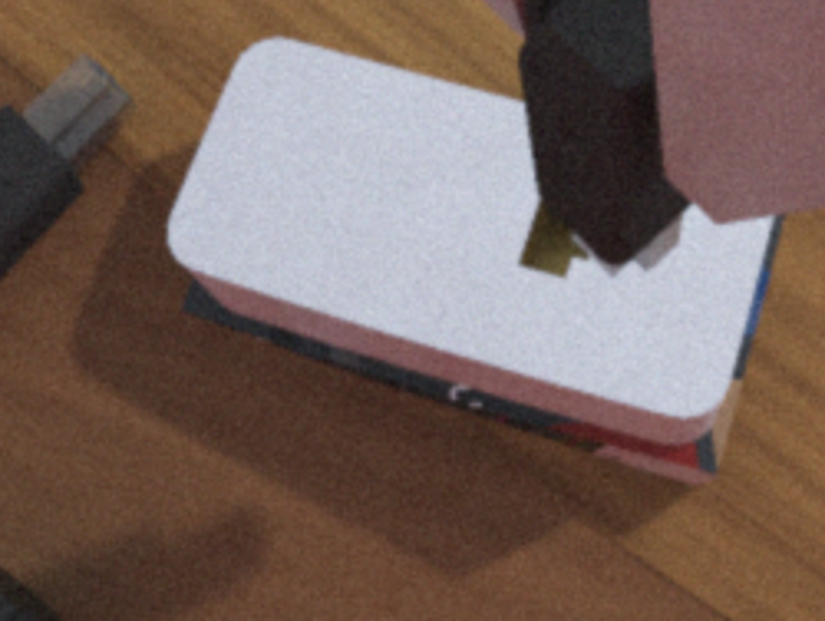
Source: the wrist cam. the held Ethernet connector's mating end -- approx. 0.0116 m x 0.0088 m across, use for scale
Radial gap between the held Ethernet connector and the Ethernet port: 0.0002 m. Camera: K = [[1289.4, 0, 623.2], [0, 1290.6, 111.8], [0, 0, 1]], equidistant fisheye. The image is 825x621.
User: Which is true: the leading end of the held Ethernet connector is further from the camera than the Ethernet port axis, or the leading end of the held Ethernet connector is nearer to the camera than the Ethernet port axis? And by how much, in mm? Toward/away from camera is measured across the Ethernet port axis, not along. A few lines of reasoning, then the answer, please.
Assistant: Tip at (629, 226), Ethernet port at (554, 232)
Gap along the axis ≈ 29.3 mm
Pushed straight in, it lands at (626, 296)
Its miss has a component of 67.8 px nearer to the camera
Scale that way ≈ 6.96 px/mm
Offset = 67.8 / 6.96 = 9.7 mm
Final answer: nearer, 9.7 mm
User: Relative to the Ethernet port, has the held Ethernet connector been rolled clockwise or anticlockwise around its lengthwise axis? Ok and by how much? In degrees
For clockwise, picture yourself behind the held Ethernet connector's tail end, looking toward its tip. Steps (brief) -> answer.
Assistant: Across its tip, its midline runs from (602, 199) to (656, 252)
Matched to the Ethernet port, that would run from (592, 215) to (666, 236)
So it's rolled about 30° clockwise
Final answer: clockwise, 30°
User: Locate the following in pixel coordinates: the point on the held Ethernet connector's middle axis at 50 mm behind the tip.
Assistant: (637, 16)
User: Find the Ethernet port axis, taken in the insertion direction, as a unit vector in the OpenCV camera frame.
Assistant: [-0.01, 0.41, 0.91]
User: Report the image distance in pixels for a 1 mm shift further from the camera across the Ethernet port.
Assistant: 6.8
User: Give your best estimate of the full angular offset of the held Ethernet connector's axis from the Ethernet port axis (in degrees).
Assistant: 0°
